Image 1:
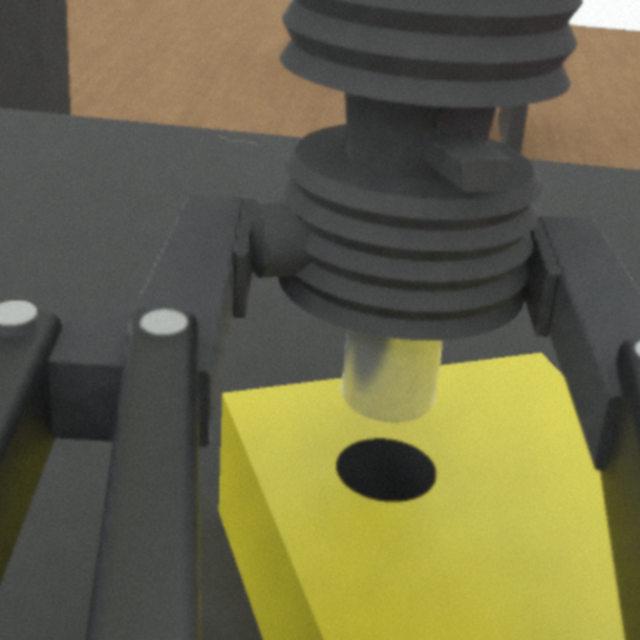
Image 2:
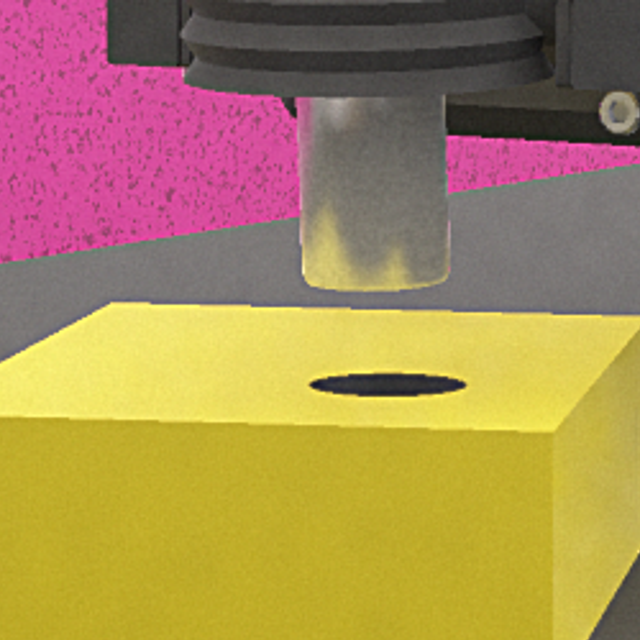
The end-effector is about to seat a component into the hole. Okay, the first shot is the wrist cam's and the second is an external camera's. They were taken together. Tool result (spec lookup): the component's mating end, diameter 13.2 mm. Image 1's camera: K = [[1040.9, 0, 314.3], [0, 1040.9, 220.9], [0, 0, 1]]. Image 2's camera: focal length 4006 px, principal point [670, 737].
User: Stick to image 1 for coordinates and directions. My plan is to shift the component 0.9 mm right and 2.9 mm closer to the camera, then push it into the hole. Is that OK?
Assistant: No. Swing the component's tail end 3 deg closer to the camera, pivoting on its lower end. Then make that move, and slide it straight in.
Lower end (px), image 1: [387, 397]
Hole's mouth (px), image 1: [386, 468]
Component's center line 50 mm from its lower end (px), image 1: [425, 47]
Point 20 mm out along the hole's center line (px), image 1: [399, 348]
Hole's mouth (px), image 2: [388, 384]
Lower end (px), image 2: [376, 279]
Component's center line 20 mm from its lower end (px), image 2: [369, 54]
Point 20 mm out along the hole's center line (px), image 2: [386, 164]
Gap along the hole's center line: 10.0 mm
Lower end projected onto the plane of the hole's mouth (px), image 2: [377, 389]
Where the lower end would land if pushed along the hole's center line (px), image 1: [381, 455]
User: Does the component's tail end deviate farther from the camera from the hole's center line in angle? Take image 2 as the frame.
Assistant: No
